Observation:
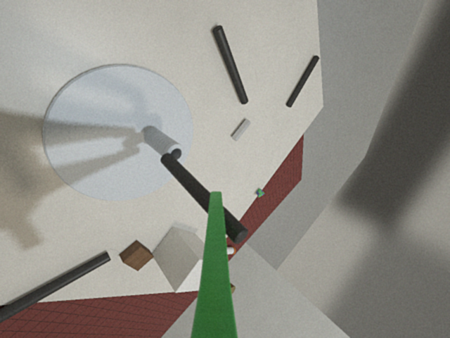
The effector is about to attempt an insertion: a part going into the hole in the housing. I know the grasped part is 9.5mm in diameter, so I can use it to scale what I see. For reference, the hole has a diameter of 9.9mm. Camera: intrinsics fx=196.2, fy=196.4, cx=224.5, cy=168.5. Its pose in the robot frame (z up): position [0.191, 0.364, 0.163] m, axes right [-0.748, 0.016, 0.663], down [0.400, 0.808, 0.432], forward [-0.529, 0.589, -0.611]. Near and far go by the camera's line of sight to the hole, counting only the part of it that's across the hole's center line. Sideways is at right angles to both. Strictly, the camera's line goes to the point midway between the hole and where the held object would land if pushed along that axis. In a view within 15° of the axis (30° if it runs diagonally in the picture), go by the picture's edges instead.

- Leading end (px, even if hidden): (166, 158)
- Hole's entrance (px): (176, 154)
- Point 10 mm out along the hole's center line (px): (183, 159)
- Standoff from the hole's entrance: 1 mm
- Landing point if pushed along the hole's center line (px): (165, 158)
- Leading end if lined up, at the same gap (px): (176, 154)
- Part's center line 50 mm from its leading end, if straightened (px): (207, 193)

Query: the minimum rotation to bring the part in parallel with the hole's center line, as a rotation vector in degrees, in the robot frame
[5, -2, 0]

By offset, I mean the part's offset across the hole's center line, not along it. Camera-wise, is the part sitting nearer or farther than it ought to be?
nearer

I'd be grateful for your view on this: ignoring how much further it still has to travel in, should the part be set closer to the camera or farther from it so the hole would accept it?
farther

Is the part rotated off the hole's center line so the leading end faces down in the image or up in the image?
Up

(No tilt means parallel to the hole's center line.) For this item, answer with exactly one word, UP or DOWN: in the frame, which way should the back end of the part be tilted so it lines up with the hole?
UP

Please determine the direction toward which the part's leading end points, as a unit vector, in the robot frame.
[-0.03, -0.09, -1.00]

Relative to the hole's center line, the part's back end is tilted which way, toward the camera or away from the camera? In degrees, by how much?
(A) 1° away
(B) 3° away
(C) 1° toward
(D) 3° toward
B

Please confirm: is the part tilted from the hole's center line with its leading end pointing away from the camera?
No
